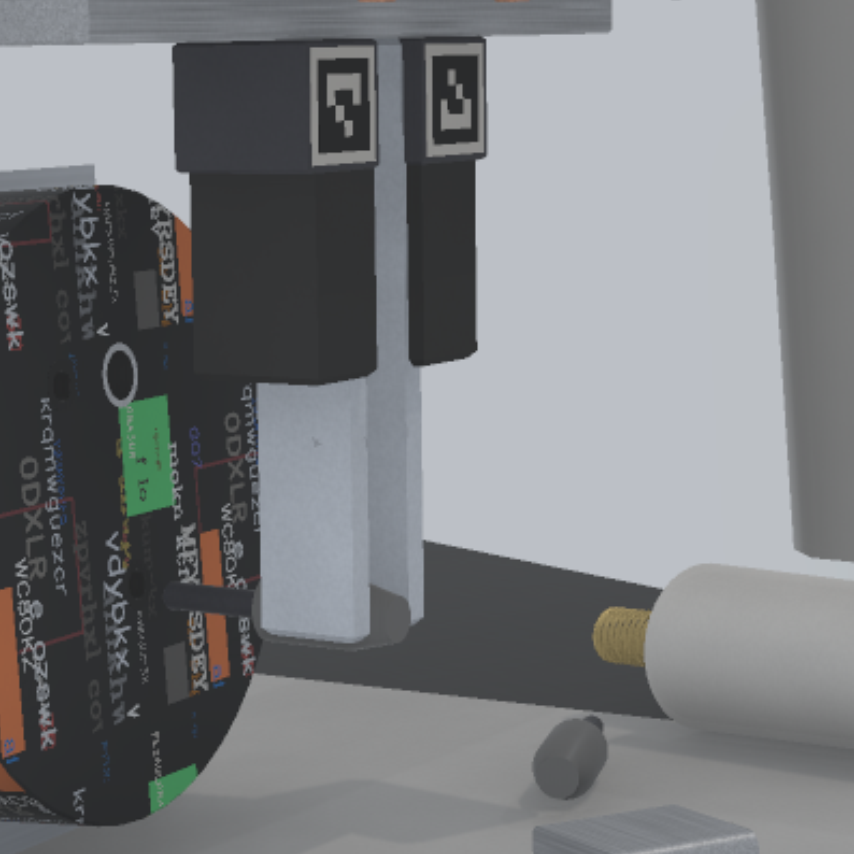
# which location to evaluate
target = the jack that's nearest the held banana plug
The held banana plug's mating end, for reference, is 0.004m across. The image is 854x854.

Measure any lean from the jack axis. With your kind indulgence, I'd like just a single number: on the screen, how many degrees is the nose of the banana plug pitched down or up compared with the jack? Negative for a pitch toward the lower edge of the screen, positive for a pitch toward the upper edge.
+5°
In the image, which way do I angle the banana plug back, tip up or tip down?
Tip down
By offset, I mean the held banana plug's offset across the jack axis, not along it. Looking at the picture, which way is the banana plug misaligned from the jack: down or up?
Down
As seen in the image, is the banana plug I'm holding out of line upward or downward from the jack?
downward
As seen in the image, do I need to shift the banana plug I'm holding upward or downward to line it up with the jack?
upward
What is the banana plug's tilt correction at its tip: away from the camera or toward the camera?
The tip needs 4° toward the camera.
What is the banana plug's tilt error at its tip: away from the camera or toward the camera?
The tip is off by 4° away from the camera.
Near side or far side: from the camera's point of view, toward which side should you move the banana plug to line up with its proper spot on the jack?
Near side
